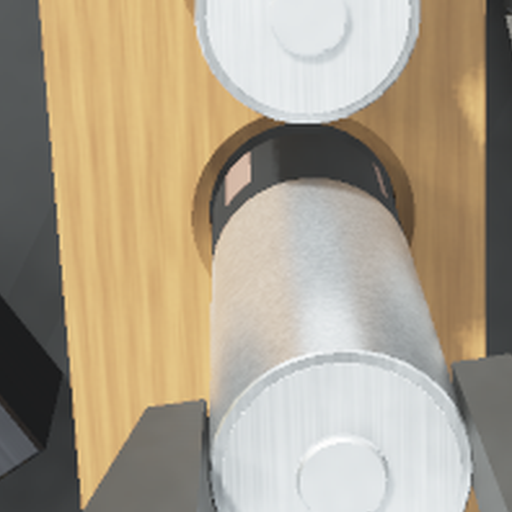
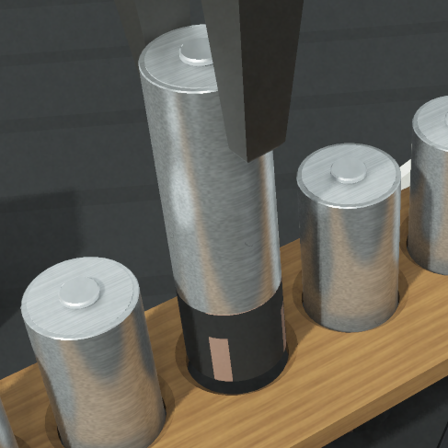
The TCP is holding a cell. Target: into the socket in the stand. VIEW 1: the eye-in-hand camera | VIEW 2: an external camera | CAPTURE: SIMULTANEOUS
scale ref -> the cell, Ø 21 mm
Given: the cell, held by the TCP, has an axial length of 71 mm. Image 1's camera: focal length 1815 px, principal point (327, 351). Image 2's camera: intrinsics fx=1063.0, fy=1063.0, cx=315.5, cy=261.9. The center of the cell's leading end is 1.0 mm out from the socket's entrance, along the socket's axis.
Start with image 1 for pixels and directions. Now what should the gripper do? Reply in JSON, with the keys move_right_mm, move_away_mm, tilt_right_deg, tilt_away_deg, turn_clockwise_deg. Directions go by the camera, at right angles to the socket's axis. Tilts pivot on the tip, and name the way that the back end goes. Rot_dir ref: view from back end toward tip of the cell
{"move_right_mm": 0.0, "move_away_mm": 0.0, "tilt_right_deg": 0, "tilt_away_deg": 0, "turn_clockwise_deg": 0}
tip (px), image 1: (304, 221)
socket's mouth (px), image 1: (303, 218)
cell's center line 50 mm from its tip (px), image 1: (328, 381)
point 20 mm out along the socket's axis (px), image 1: (311, 271)
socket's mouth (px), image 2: (236, 347)
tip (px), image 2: (236, 344)
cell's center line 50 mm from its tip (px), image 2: (213, 152)
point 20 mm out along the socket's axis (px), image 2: (228, 279)
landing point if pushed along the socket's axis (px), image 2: (236, 347)
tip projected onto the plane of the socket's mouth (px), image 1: (303, 218)
